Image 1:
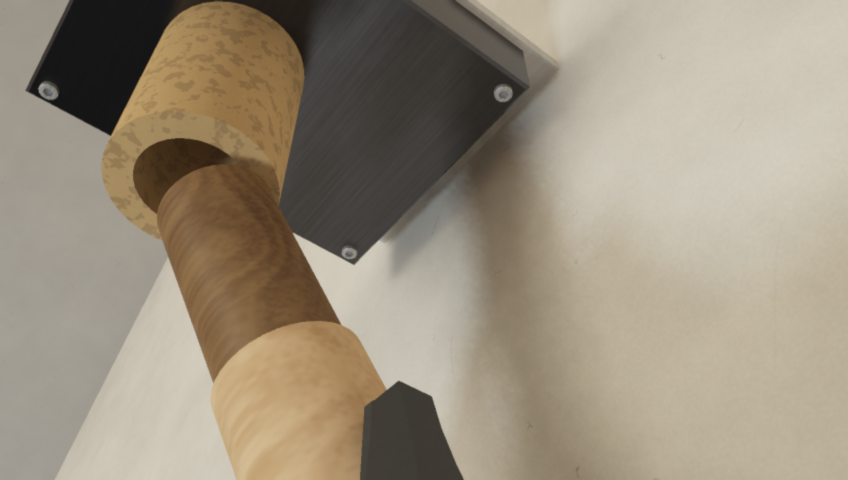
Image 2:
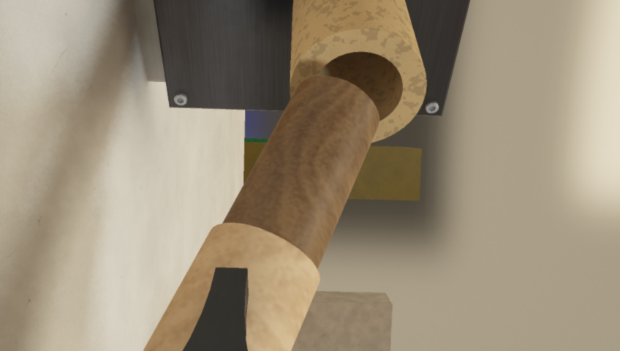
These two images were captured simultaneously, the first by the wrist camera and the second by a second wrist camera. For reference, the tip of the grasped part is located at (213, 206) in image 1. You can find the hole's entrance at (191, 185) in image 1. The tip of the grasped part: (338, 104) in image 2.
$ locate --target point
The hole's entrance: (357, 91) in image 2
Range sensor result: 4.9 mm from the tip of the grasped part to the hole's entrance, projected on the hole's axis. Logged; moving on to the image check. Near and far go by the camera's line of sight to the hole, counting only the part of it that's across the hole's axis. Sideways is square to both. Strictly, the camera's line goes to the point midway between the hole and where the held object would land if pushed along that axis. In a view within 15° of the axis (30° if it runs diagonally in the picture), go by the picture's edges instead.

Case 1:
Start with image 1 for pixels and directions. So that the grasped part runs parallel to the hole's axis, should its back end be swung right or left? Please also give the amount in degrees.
24° left

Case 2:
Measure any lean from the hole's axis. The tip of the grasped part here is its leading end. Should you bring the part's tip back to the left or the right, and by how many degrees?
The right, 24°
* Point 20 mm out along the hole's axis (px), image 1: (171, 244)
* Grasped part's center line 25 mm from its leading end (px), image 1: (246, 279)
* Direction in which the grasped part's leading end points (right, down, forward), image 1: [-0.43, -0.63, 0.64]
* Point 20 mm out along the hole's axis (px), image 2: (362, 133)
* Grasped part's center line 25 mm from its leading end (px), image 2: (306, 171)
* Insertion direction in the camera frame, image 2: [0.00, -0.68, 0.74]
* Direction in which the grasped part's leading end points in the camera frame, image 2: [0.37, -0.77, 0.51]
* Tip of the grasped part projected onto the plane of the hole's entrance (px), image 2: (338, 95)
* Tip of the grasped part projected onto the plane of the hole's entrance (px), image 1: (217, 193)

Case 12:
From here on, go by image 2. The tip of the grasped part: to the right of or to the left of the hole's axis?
Left

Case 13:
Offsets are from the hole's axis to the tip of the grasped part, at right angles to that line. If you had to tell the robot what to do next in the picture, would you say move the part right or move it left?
I'd say move it right.

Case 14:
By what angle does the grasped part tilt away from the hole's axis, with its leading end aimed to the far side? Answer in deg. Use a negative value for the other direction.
-11

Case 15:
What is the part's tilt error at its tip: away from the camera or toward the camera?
The tip is off by 11° toward the camera.

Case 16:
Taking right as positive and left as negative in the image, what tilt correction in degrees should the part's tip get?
-23°

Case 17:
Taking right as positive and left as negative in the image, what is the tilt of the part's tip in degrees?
23°
